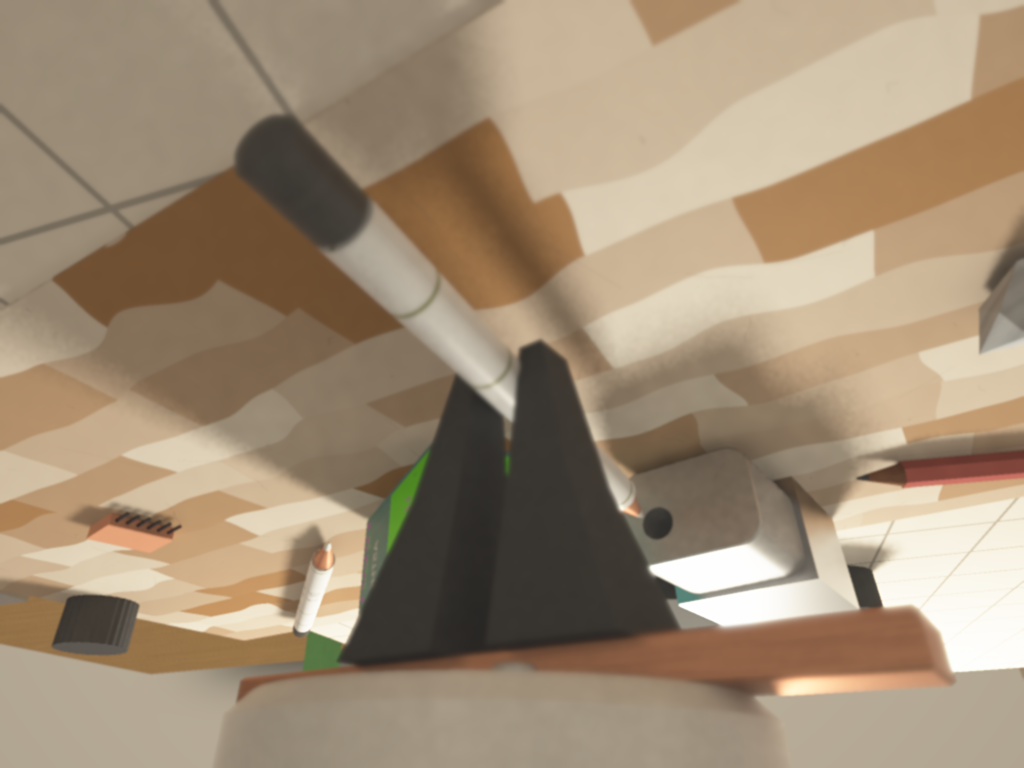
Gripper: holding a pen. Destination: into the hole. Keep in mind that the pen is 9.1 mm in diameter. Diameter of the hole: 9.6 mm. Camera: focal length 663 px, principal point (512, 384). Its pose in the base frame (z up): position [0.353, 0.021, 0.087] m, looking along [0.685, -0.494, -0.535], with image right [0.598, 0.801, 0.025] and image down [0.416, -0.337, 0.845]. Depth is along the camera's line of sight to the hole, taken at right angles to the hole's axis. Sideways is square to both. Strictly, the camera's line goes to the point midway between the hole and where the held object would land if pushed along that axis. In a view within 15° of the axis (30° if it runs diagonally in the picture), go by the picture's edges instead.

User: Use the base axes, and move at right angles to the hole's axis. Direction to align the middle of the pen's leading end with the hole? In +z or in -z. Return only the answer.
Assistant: -z
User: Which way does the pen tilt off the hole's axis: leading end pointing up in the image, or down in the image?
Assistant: down
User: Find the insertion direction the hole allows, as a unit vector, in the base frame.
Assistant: [1.00, 0.00, 0.00]
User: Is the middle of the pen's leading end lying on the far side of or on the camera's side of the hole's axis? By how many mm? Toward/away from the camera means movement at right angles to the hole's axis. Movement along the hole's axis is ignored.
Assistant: camera's side, 0.7 mm
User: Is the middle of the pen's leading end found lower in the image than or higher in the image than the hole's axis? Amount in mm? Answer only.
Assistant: lower, 0.7 mm
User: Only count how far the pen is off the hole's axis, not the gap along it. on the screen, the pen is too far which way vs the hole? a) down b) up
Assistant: a
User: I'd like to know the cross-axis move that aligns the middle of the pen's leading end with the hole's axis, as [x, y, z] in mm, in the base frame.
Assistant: [0.0, -0.1, -1.0]
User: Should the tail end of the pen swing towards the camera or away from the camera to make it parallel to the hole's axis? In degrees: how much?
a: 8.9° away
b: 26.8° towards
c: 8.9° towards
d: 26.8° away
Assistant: a
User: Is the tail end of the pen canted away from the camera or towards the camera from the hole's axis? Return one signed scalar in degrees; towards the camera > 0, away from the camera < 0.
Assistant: 8.9
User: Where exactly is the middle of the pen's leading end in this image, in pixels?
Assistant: (641, 516)
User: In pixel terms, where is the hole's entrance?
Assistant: (657, 523)
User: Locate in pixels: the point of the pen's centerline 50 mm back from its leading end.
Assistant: (575, 451)
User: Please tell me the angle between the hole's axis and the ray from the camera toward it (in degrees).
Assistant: 30.1°
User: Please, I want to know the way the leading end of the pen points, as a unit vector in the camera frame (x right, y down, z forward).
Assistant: [0.44, 0.44, 0.78]
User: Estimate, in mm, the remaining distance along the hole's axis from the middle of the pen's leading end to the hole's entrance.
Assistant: 10.3 mm
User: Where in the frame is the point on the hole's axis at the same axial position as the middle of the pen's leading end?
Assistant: (641, 513)
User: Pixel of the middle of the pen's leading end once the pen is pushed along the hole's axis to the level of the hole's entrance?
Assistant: (658, 526)
